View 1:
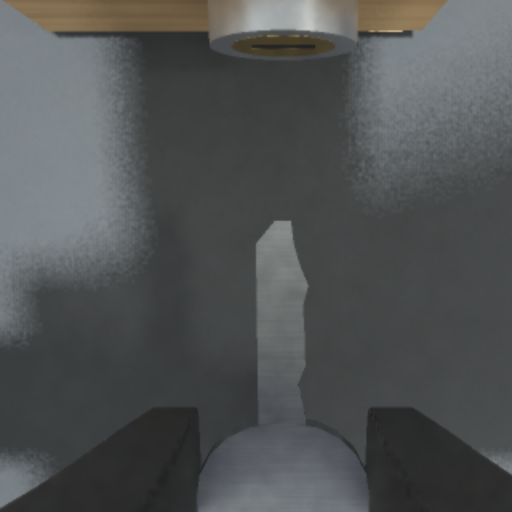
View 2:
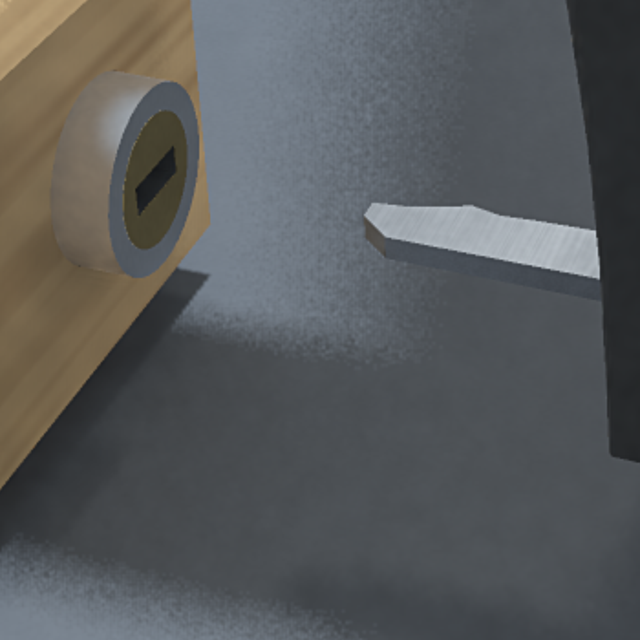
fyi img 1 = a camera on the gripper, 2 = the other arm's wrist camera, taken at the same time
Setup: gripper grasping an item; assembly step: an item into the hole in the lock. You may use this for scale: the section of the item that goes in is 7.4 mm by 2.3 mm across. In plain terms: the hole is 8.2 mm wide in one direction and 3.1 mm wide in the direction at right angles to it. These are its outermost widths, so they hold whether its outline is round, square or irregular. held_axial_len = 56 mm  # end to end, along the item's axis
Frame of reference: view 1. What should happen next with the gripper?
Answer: It's lined up and straight, so push it straight in.
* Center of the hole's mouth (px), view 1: (283, 46)
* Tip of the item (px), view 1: (282, 220)
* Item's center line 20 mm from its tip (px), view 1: (282, 361)
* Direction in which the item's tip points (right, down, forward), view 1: [0.00, -0.95, -0.31]
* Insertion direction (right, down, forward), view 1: [0.00, -0.95, -0.31]
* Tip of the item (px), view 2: (368, 219)
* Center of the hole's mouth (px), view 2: (155, 180)
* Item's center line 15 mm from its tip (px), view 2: (525, 250)
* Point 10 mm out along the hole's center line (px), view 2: (252, 199)
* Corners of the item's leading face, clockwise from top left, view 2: (372, 202), (373, 223), (364, 236), (364, 215)
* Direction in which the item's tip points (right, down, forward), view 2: [-0.95, -0.19, 0.26]
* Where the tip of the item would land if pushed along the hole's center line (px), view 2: (155, 178)
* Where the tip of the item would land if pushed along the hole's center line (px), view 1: (282, 46)
